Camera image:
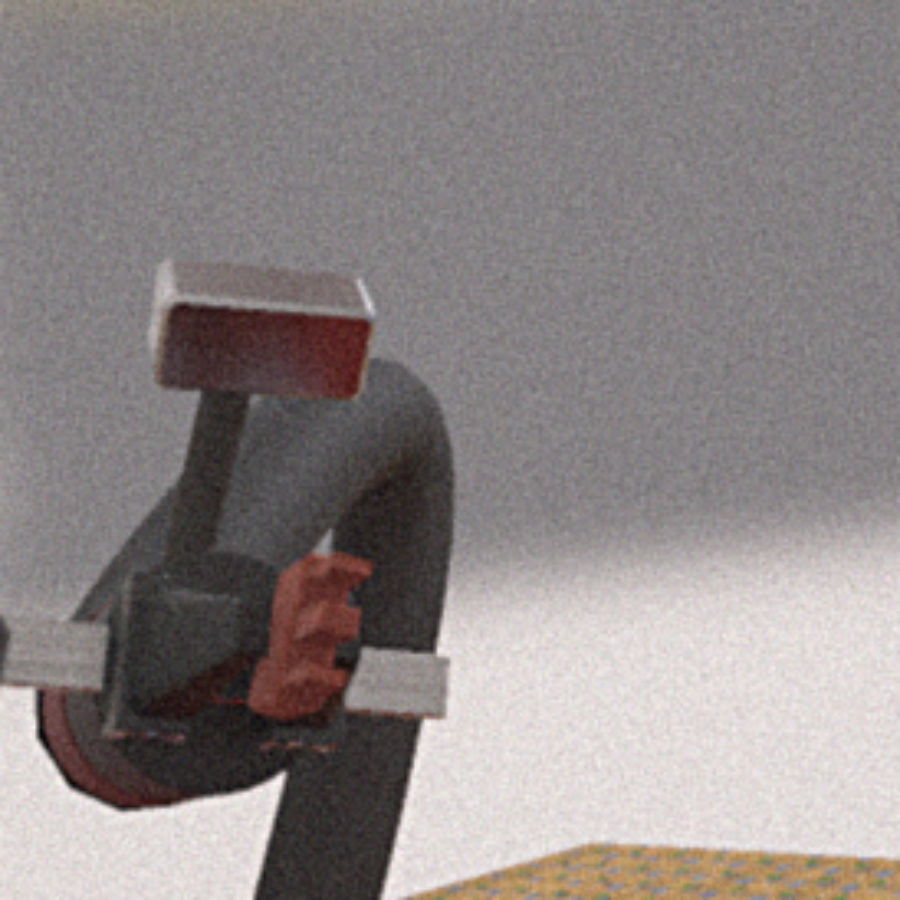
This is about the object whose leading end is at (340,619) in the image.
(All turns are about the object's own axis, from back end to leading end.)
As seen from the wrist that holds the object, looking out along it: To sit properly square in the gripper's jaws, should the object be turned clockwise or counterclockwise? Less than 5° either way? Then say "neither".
Clockwise
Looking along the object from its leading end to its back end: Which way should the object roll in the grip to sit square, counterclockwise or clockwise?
Counterclockwise
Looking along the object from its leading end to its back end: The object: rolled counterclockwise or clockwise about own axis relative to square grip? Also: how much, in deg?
Clockwise, 9°
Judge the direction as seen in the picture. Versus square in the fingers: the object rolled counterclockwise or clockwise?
Clockwise
